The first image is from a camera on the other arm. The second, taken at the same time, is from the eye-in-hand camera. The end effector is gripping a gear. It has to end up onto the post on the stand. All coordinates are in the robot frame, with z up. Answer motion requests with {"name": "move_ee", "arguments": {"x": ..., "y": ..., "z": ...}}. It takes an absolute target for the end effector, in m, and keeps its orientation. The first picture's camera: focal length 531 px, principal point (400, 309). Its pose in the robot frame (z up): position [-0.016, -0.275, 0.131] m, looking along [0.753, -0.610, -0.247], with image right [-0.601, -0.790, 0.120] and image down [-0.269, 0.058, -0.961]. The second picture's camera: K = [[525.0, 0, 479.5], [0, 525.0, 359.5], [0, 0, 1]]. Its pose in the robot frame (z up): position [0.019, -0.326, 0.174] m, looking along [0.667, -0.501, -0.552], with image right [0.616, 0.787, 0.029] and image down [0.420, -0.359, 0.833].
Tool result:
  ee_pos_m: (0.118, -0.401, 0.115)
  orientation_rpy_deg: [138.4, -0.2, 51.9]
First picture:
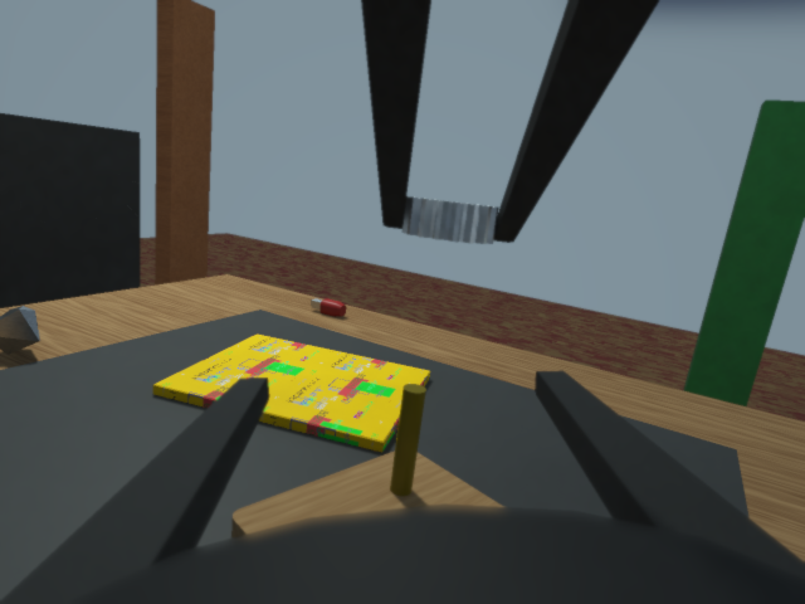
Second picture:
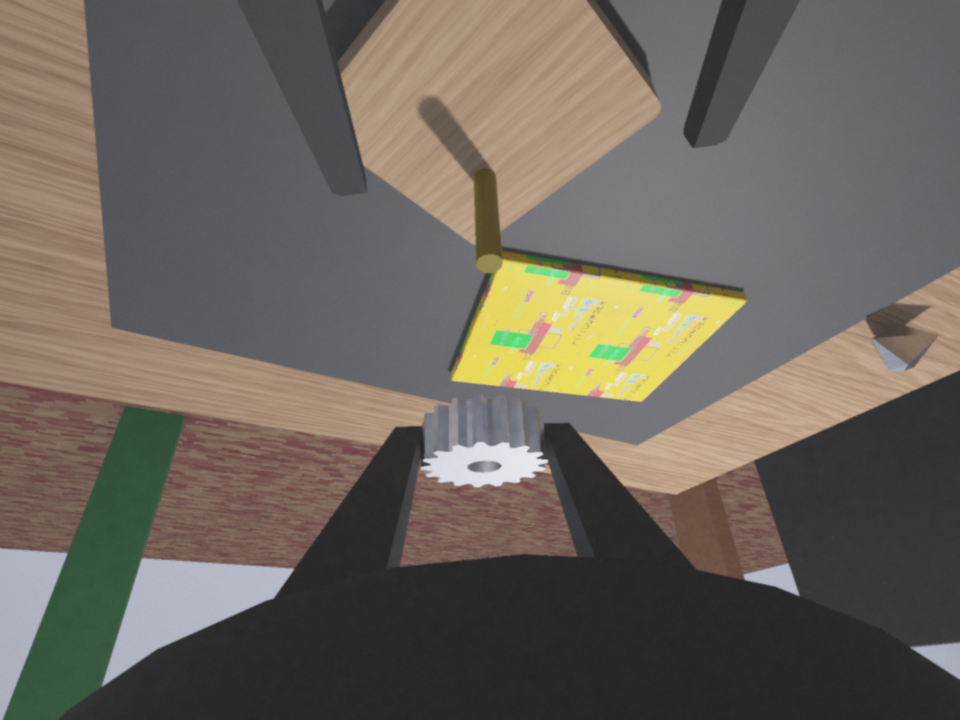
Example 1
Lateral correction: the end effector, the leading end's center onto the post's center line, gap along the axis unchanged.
{"name": "move_ee", "arguments": {"x": 0.120, "y": -0.398, "z": 0.115}}
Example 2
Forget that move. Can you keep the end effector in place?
{"name": "move_ee", "arguments": {"x": 0.118, "y": -0.401, "z": 0.115}}
